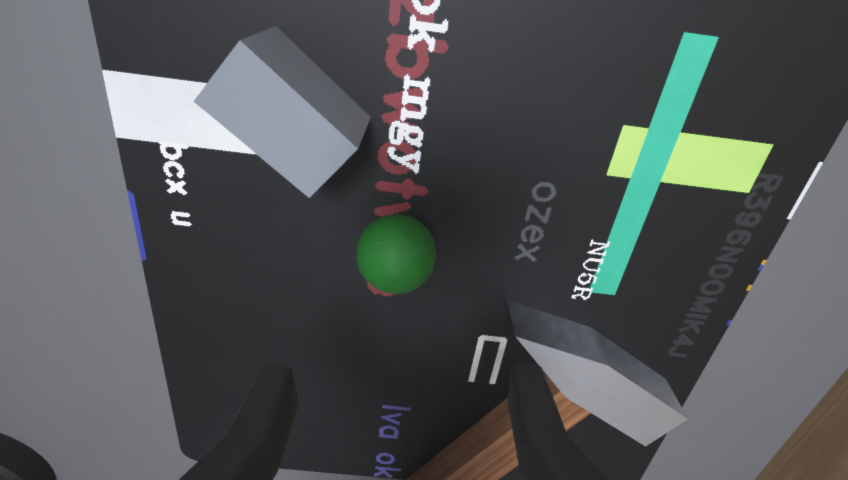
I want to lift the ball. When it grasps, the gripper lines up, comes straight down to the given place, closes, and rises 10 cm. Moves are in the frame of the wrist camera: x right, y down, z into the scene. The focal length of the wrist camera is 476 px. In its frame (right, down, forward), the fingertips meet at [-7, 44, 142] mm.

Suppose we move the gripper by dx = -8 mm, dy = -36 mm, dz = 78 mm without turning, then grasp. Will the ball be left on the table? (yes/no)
no

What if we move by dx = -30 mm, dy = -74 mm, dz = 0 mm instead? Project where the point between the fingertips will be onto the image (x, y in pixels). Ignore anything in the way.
[302, 139]

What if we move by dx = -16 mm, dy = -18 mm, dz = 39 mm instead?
[365, 307]

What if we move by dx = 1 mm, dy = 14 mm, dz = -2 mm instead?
[405, 436]

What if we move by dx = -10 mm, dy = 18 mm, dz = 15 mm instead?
[374, 428]

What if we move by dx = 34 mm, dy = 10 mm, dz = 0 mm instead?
[514, 421]

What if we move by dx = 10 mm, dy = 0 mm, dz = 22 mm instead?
[434, 367]

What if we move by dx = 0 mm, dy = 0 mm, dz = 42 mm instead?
[406, 353]
